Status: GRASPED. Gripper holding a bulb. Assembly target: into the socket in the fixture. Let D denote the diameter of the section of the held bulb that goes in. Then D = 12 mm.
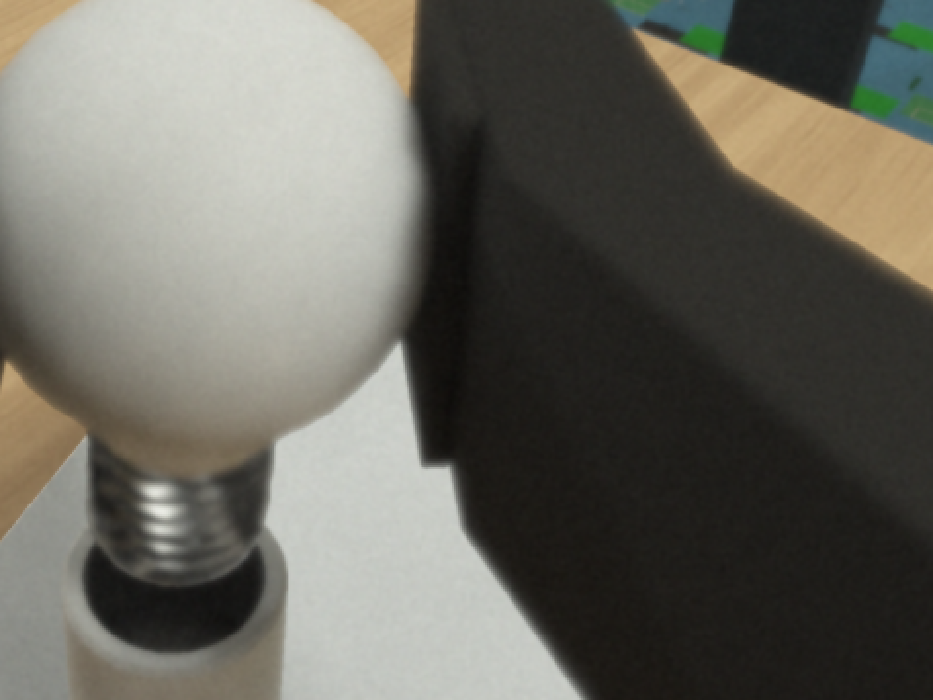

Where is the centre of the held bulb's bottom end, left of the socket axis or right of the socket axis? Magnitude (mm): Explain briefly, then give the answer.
Bottom at [176, 510], socket at [174, 573]
Gap along the axis ≈ 6.5 mm
Pushed straight in, it lands at [177, 573]
Its miss has a component of 2.9 px right
Scale that way ≈ 14.59 px/mm
Offset = 2.9 / 14.59 = 0.2 mm
Answer: right, 0.2 mm

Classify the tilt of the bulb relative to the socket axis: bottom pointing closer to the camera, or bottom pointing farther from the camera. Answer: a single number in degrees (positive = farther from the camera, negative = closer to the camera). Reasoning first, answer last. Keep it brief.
If it were straight, the bulb would be seen about 40° from end-on
It's seen about 35° from end-on
Its tail end leans 40 - 35 = 5° closer to the camera, so its bottom points farther from the camera
Answer: 5

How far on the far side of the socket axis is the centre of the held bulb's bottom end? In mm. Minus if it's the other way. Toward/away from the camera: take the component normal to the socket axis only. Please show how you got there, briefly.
Bottom at [176, 510], socket at [174, 573]
Gap along the axis ≈ 6.5 mm
Pushed straight in, it lands at [177, 573]
Its miss has a component of 0.3 px closer to the camera
Scale that way ≈ 12.13 px/mm
Offset = 0.3 / 12.13 = 0.0 mm
Answer: 0.0

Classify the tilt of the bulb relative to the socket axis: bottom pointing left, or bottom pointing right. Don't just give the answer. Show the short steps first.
Bottom at [176, 510]
30 mm back along its center line: [200, 167]
If it were straight, that would be at [173, 139]
The difference has a component of 26.6 px right
At about 18.9 px/mm, that's 26.6 / 18.9 = 1.4 mm
Its tail end leans asin(1.4 / 30) = 3° that way, so its bottom points left
Answer: left
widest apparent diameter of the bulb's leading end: 174 px
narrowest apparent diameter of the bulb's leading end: 147 px
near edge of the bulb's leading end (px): [177, 587]
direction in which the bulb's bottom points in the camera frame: [-0.08, 0.77, 0.63]
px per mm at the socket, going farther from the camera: 12.1
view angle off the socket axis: 37°
